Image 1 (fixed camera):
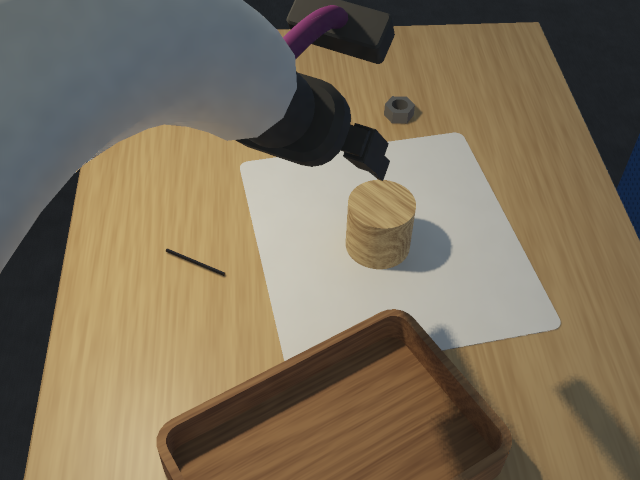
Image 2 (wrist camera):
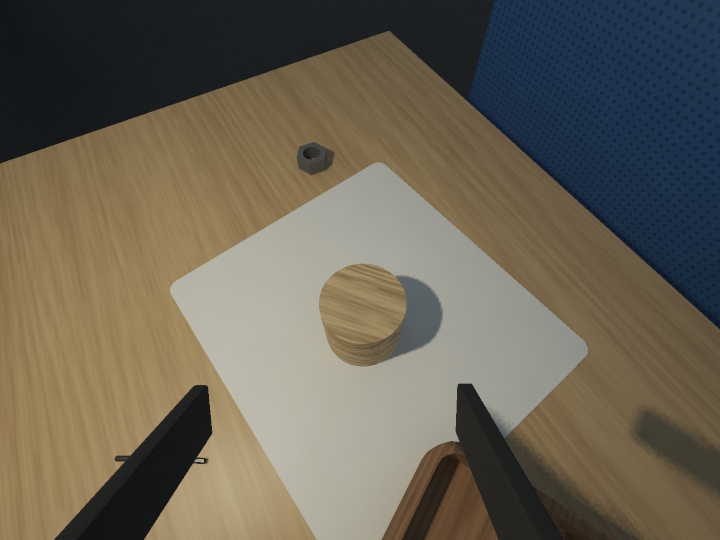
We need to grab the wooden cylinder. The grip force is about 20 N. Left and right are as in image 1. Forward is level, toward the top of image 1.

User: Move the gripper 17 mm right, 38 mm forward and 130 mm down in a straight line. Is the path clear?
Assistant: Yes.
